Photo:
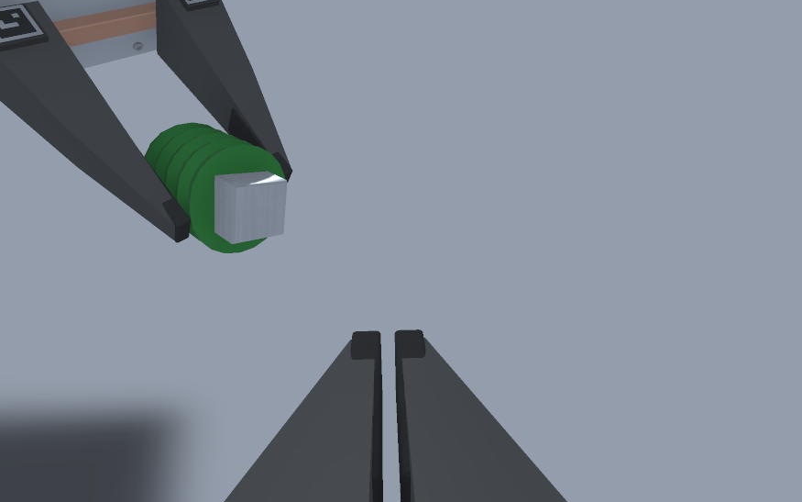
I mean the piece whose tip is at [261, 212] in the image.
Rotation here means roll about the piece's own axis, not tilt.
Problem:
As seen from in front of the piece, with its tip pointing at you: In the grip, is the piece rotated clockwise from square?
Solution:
yes
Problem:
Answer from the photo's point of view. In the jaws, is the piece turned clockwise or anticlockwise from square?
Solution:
clockwise
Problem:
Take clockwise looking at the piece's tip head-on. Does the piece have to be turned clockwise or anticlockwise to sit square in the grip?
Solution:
anticlockwise
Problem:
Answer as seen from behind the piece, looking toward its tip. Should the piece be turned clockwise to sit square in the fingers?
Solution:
yes
